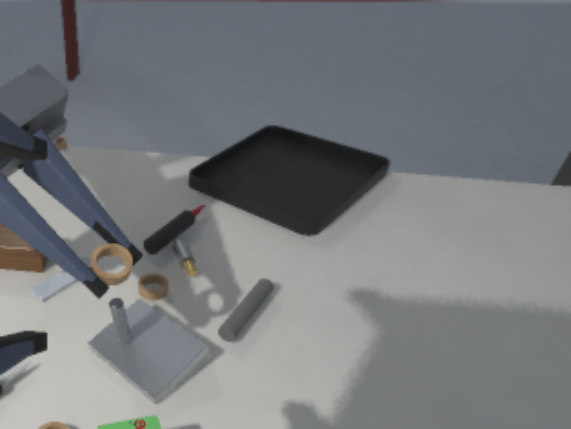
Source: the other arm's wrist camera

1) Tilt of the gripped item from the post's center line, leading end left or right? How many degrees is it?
11° left
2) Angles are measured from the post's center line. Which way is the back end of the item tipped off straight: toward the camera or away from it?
The back end is tipped toward the camera.
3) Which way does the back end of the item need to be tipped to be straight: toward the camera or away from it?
The back end needs to be tipped away from the camera.
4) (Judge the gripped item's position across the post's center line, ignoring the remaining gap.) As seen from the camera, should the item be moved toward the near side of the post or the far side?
far
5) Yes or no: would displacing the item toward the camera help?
No
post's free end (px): [115, 301]
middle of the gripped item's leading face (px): [110, 268]
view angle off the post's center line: 40°
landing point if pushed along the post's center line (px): [119, 303]
